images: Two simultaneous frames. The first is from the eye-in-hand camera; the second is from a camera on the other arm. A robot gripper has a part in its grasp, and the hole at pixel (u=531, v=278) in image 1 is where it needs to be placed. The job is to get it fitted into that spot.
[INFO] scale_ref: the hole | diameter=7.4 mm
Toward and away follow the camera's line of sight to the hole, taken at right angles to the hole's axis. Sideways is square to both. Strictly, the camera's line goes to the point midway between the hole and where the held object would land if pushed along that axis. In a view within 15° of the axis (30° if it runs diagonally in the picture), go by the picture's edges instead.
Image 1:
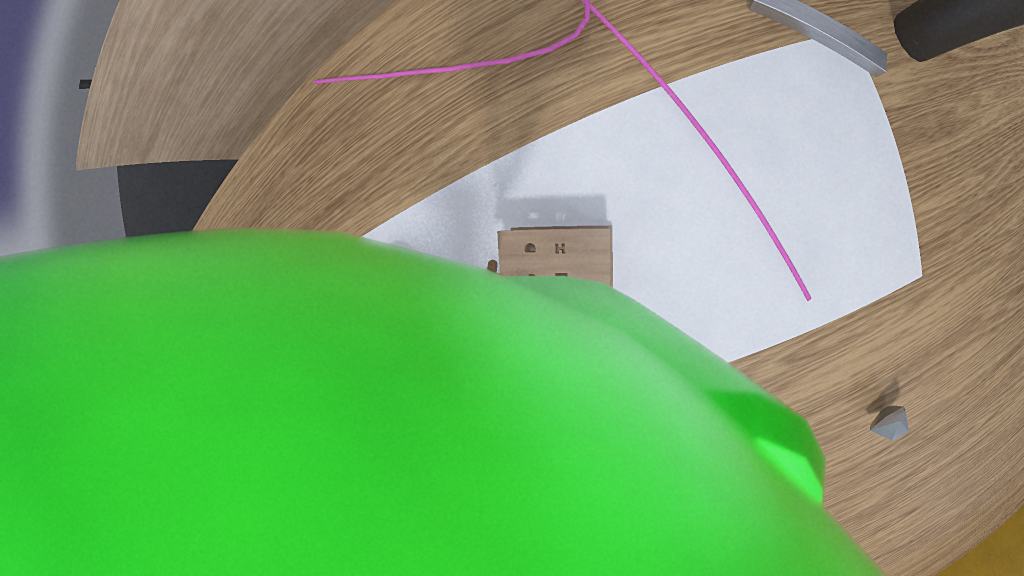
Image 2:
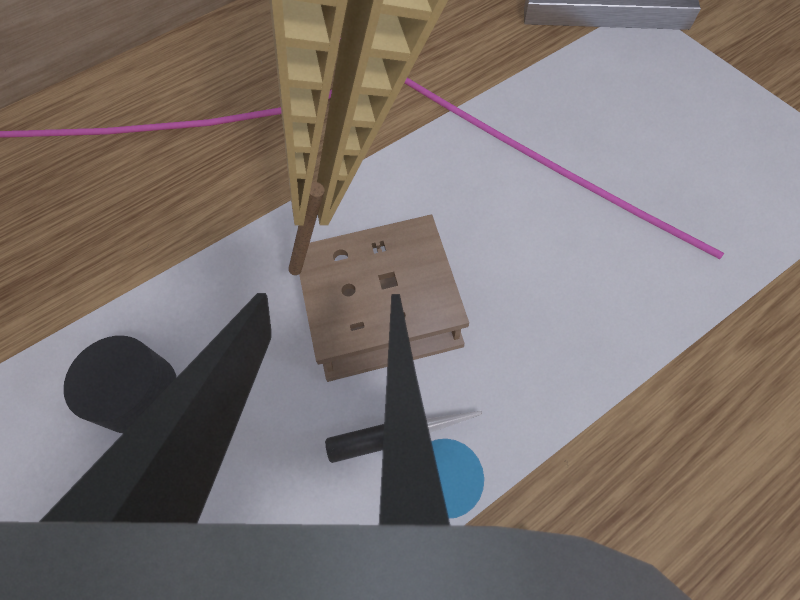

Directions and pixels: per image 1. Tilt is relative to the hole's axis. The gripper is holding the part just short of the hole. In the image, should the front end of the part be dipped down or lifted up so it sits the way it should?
down
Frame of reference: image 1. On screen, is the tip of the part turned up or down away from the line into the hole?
up
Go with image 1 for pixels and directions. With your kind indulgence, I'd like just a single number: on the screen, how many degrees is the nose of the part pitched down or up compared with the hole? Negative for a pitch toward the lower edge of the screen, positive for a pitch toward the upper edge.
+15°
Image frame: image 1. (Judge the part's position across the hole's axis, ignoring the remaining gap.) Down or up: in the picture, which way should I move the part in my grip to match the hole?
down
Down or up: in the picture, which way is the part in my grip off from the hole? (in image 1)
up
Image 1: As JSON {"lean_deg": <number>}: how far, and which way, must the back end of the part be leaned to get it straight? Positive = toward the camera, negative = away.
{"lean_deg": -12}
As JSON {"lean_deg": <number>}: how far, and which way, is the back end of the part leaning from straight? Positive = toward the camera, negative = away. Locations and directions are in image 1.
{"lean_deg": 12}
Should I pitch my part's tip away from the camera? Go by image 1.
No.
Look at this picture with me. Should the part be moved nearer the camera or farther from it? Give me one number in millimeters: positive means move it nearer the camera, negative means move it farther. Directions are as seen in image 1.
+14.2 mm
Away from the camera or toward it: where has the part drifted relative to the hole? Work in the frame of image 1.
Away from it
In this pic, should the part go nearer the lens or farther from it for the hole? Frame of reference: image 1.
Nearer
